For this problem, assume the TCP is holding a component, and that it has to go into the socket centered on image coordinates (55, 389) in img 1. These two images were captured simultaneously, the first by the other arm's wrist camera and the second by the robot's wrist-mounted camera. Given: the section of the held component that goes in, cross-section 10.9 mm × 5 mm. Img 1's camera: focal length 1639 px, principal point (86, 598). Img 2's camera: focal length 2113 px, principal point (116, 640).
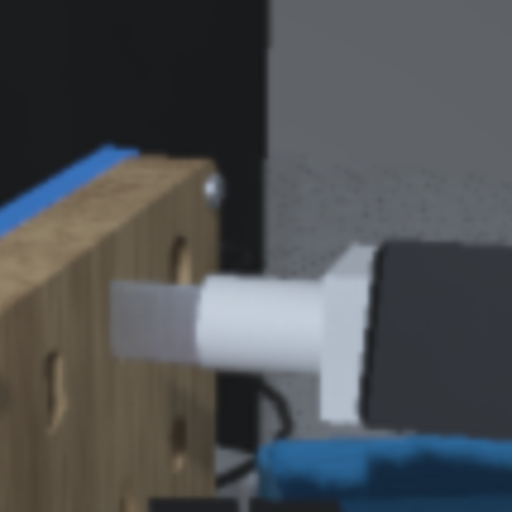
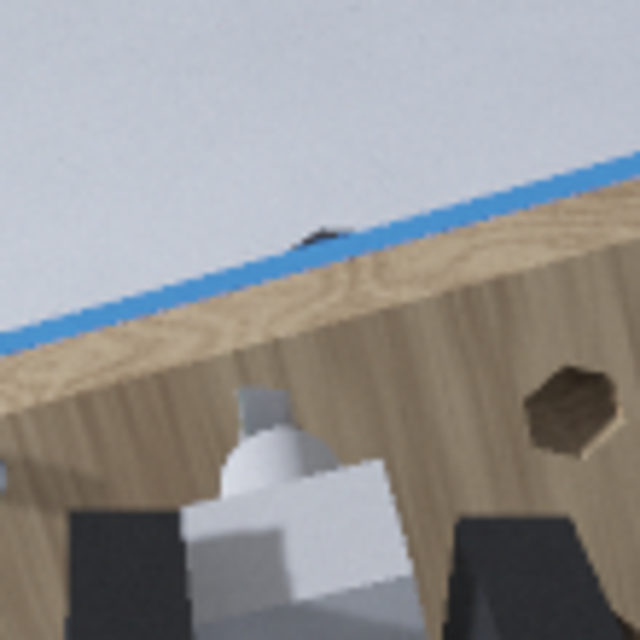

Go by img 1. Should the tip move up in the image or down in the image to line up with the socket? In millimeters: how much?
11 mm down
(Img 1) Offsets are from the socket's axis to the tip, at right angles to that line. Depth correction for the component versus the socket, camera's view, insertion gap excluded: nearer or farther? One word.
farther
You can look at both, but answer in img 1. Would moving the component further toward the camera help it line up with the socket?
No
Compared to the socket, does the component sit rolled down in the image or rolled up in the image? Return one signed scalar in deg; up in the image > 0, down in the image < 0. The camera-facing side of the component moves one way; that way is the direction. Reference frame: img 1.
1
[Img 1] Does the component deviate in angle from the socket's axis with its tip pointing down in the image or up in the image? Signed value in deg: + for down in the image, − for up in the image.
1
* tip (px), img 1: (116, 316)
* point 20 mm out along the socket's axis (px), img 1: (188, 401)
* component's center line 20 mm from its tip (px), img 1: (255, 325)
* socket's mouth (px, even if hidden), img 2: (282, 490)
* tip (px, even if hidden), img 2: (273, 431)
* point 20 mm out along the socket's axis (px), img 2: (300, 584)
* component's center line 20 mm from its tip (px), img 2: (289, 524)
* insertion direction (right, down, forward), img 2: [-0.02, -0.50, 0.86]
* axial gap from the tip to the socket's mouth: 9 mm
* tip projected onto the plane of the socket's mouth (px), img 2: (265, 393)
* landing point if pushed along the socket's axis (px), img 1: (55, 311)
